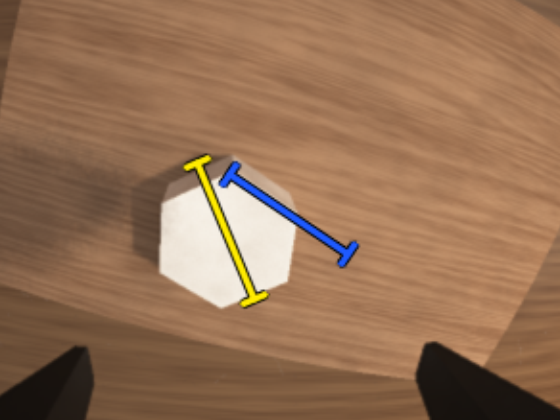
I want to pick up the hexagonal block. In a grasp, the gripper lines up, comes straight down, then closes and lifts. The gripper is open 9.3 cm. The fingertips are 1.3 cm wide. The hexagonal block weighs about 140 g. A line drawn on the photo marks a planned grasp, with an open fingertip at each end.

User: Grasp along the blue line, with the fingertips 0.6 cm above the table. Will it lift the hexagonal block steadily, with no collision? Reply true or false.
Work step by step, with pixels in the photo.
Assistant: Open fingertips: (229, 174) and (347, 254)
Way in: a finger hits the hexagonal block at (232, 179).
Answer: false
